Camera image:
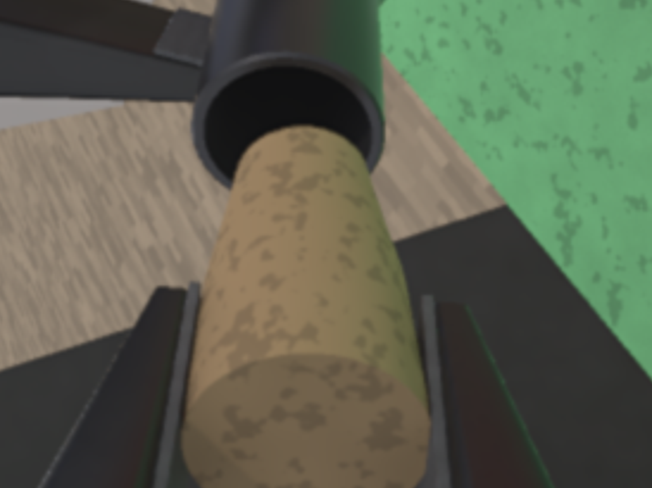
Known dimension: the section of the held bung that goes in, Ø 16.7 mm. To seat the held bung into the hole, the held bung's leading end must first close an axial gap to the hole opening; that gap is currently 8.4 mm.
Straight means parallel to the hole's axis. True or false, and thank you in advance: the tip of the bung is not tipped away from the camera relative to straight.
False
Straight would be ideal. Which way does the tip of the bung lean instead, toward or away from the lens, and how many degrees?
Away from the lens, 2°
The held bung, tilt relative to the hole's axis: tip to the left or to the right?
left
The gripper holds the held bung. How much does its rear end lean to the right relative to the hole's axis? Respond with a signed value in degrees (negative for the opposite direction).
3
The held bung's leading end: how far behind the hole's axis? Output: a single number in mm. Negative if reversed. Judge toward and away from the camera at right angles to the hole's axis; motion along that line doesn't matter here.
-1.3
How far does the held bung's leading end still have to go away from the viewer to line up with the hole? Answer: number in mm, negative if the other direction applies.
1.3
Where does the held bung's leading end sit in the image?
(302, 181)
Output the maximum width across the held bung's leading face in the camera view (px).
132 px
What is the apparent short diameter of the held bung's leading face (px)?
105 px
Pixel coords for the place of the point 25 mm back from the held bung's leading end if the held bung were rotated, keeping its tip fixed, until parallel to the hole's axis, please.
(289, 406)
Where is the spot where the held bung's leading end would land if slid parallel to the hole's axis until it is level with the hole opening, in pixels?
(305, 126)
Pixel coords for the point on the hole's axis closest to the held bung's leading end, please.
(283, 191)
